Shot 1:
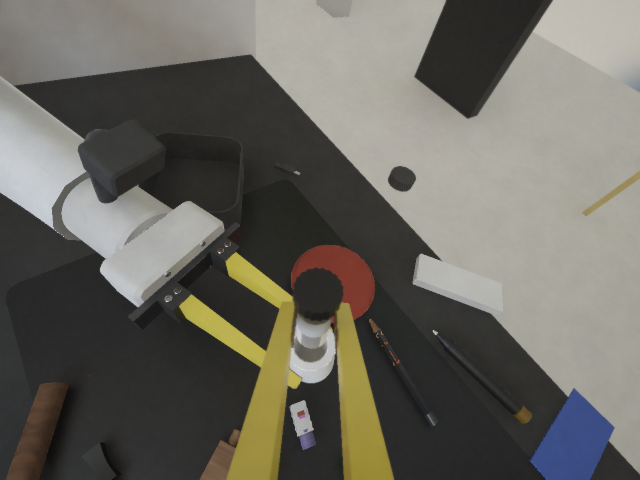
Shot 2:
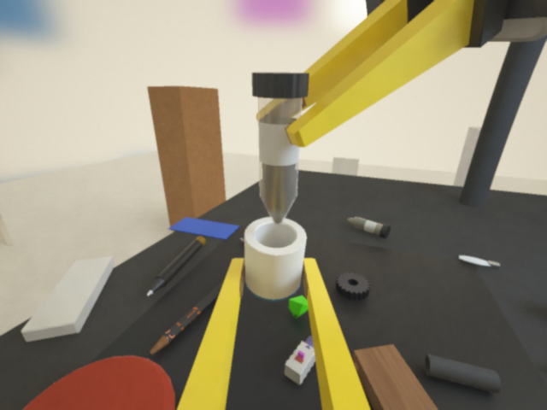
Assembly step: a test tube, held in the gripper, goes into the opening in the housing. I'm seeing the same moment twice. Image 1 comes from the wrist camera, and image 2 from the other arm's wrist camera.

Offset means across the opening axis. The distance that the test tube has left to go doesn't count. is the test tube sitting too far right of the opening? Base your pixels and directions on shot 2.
yes
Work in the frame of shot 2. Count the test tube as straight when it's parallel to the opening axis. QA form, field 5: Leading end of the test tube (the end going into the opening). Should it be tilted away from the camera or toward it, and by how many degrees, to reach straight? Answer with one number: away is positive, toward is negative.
2.9°
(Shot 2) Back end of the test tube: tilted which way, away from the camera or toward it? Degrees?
Away from the camera, 2.9°
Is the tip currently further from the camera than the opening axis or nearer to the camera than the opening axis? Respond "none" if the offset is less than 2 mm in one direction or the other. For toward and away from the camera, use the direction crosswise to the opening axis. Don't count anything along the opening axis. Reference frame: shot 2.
none
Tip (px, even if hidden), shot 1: (310, 342)
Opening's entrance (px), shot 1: (310, 344)
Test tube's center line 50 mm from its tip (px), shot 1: (315, 308)
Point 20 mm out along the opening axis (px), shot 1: (310, 332)
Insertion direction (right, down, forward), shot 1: [-0.01, 0.61, 0.79]
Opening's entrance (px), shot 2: (275, 233)
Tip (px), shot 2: (277, 222)
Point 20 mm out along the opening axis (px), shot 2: (277, 201)
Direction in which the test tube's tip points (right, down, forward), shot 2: [-0.01, 0.88, 0.47]
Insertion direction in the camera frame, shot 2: [-0.04, 0.86, 0.51]
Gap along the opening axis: 6.7 mm
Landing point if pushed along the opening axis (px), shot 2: (277, 233)
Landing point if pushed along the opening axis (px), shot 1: (310, 345)
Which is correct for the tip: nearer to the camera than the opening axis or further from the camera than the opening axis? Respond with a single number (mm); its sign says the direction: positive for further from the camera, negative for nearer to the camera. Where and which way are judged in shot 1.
-1.1
